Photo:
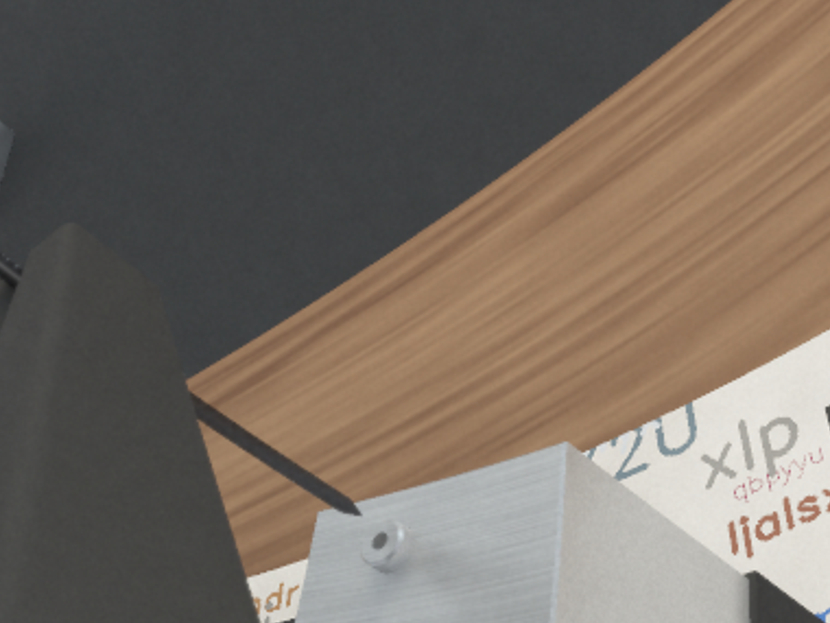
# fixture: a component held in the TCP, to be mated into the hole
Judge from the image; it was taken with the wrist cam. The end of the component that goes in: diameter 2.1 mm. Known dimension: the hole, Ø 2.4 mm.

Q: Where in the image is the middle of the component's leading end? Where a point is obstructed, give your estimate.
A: (361, 515)
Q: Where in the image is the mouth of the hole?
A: (379, 541)
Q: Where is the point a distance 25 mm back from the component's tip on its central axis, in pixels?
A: (220, 423)
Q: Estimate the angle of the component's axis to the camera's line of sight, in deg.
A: 49°
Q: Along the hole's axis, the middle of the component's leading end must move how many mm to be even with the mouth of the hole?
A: 2.8 mm
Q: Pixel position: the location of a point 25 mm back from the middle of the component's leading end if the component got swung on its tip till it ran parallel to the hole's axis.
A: (220, 423)
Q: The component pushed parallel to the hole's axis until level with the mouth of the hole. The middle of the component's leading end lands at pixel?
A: (375, 524)
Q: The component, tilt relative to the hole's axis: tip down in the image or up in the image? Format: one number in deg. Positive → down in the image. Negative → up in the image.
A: 0
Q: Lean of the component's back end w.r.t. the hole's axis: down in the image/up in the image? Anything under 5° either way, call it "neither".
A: neither
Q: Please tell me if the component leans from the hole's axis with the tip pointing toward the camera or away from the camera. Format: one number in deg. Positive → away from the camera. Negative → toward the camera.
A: 0
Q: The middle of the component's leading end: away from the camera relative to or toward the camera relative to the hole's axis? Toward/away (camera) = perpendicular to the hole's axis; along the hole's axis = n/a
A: away
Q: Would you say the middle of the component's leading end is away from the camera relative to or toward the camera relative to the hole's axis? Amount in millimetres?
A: away, 2.5 mm
